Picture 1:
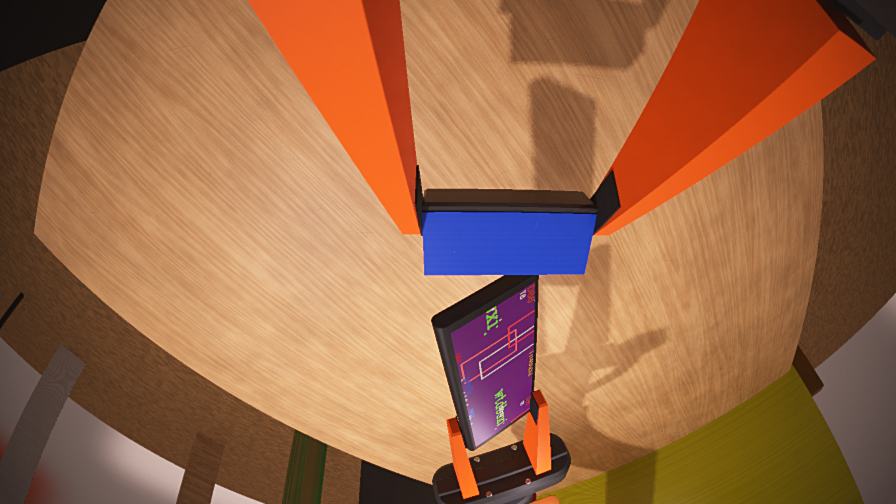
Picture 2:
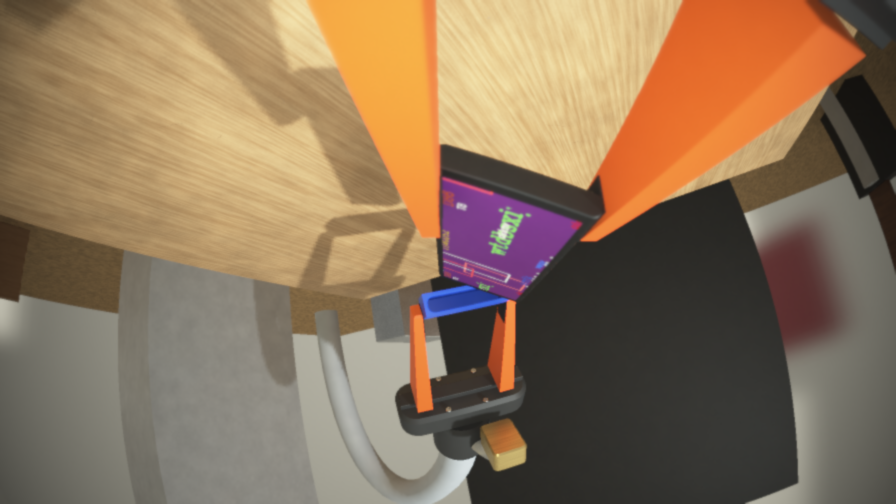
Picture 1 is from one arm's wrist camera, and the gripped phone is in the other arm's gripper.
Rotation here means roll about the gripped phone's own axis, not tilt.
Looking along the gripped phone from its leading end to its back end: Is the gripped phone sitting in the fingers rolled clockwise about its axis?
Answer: No
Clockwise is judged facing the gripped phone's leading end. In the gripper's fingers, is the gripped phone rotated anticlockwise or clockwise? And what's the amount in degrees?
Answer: Anticlockwise, 19°
